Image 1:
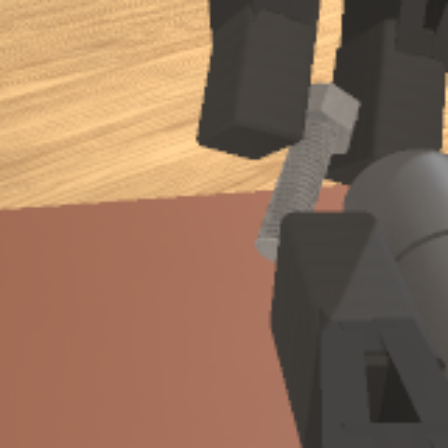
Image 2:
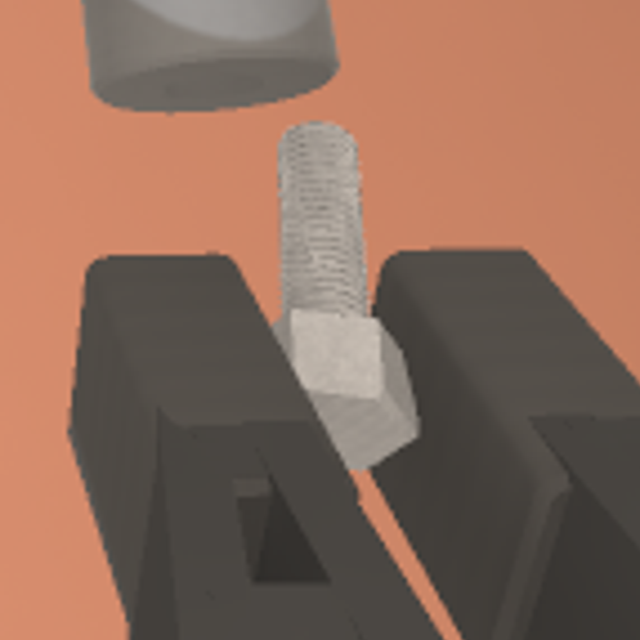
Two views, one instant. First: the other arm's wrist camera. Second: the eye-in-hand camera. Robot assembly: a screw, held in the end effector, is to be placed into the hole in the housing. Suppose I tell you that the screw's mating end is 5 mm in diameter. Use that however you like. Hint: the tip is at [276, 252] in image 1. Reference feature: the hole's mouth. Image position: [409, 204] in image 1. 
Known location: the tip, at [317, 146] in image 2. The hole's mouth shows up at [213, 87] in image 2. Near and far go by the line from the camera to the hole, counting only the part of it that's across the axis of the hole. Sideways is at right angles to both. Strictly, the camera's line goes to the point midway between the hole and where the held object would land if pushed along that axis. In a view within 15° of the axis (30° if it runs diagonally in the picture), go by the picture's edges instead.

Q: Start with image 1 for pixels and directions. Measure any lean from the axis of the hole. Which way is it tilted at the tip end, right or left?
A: left

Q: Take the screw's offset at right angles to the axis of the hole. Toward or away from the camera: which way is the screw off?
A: Away from the camera

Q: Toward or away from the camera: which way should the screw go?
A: Toward the camera

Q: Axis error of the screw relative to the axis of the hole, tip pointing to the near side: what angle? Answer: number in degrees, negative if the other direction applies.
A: -12.3

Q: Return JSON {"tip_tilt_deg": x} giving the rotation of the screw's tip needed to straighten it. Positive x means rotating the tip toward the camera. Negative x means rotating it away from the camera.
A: {"tip_tilt_deg": 12.3}

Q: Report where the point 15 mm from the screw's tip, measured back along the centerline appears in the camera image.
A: [312, 145]

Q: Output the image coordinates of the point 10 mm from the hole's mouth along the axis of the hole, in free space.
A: [380, 150]

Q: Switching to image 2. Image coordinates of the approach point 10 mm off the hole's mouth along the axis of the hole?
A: [236, 257]

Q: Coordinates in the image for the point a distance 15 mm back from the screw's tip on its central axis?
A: [325, 329]

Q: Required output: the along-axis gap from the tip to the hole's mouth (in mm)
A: 1.4

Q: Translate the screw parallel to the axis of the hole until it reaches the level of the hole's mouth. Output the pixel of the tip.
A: [313, 124]

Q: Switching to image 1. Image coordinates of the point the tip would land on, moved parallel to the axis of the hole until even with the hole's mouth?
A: [278, 261]
